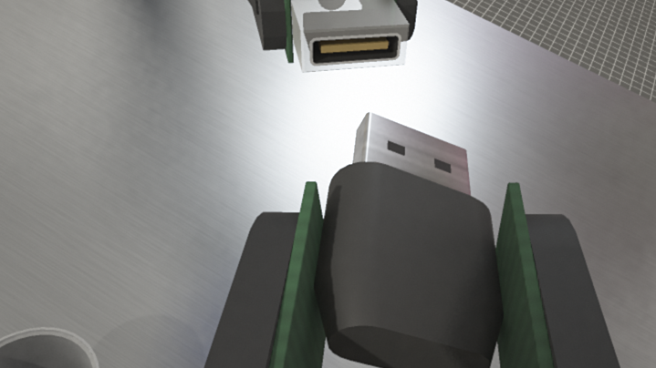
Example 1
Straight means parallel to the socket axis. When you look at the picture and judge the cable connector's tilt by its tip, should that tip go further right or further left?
The tip should go further left.
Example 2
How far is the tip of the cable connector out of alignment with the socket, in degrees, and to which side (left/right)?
17 degrees, right
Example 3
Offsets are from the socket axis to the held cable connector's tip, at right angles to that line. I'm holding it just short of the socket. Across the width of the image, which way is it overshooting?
To the right.
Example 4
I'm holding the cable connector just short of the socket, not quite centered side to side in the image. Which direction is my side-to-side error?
Rightward.
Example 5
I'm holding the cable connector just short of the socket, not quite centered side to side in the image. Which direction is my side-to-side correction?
Leftward.
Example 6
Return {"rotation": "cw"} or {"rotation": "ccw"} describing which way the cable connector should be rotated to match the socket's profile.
{"rotation": "ccw"}
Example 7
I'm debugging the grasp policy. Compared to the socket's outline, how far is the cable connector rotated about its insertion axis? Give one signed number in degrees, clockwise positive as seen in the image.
21°
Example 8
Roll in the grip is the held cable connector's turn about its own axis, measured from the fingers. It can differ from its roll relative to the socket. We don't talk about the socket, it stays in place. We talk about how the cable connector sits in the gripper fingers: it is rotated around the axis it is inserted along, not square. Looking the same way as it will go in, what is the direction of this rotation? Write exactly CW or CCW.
CW
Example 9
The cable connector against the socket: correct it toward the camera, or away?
away
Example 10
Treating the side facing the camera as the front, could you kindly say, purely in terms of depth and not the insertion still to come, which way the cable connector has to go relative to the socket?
Toward the back
